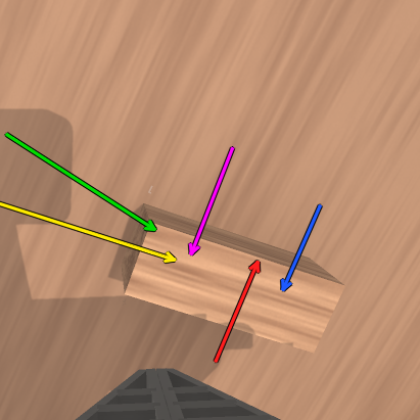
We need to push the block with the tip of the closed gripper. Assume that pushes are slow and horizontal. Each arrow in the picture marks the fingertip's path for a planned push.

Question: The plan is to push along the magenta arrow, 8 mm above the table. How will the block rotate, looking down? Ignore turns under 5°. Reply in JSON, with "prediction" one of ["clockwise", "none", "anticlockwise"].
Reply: {"prediction": "anticlockwise"}

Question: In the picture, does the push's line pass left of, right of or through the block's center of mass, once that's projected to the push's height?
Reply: Left of it

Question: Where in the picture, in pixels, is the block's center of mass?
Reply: (224, 274)

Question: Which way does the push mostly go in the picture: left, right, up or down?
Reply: down

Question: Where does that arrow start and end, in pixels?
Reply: From (232, 148) to (191, 253)
